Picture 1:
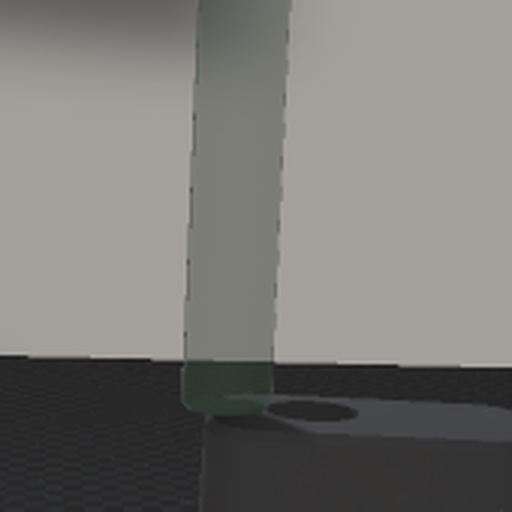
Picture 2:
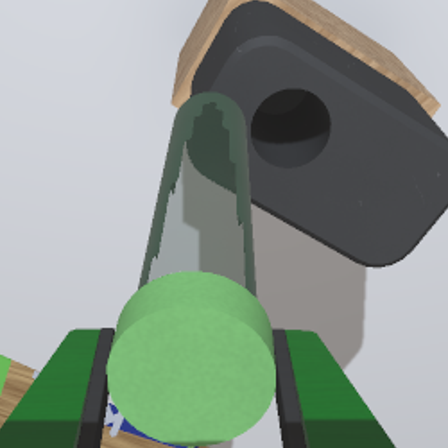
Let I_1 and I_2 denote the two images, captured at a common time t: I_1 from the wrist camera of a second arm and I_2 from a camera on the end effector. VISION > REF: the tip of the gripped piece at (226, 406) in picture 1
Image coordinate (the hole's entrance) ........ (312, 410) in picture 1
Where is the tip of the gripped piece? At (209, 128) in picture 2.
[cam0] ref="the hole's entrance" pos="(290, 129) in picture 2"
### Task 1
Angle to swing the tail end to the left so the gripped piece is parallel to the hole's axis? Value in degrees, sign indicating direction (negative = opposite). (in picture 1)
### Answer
-1
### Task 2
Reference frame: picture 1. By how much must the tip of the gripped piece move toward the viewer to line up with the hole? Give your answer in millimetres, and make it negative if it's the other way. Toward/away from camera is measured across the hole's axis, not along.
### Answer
-9.2
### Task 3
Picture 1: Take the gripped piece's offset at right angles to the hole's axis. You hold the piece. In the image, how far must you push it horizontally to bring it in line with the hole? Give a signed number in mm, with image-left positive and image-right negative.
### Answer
-16.8 mm
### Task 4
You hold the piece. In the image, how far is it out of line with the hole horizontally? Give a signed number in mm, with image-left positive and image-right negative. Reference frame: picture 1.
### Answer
+16.8 mm
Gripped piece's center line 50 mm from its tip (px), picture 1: (238, 145)
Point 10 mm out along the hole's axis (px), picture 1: (315, 361)
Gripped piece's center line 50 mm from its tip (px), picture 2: (203, 209)
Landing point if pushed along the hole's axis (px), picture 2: (209, 125)
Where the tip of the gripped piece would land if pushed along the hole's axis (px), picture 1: (225, 416)
